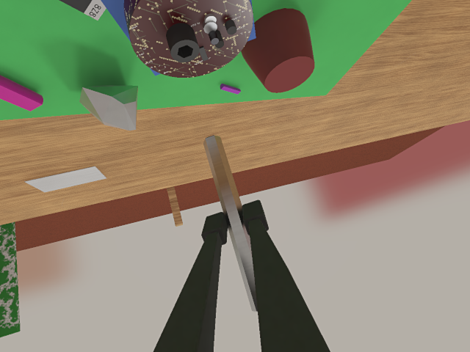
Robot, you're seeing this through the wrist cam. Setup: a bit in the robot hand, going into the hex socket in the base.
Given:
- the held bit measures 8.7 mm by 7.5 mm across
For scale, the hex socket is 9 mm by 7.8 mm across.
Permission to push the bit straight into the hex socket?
Yes. It's lined up and straight, so guide it straight in.
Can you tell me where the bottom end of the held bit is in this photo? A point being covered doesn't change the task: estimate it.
(211, 139)
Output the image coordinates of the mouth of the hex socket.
(185, 51)
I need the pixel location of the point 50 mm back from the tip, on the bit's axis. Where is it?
(243, 244)
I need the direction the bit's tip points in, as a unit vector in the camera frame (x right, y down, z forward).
[-0.29, -0.91, 0.30]
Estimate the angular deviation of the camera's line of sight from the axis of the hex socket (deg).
47 degrees
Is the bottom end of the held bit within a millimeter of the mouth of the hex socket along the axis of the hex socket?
No
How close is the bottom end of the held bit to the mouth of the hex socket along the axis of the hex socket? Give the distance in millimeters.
52.6 mm
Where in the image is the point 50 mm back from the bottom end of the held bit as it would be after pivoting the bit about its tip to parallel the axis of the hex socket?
(243, 244)
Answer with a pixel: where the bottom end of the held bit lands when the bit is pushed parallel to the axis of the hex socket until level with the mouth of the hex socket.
(185, 51)
